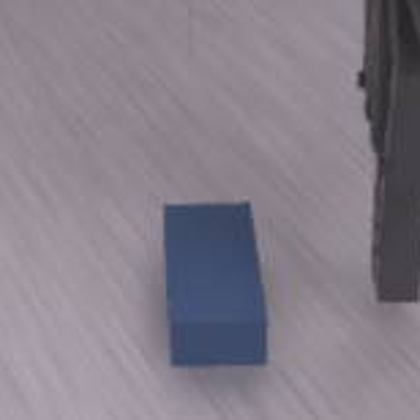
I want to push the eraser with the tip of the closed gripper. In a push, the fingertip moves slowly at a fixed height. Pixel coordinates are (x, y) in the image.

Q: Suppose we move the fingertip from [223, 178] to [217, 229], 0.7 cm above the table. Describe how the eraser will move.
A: It slides along with almost no turn.

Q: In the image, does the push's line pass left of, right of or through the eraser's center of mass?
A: Through it

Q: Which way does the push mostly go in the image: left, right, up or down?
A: down
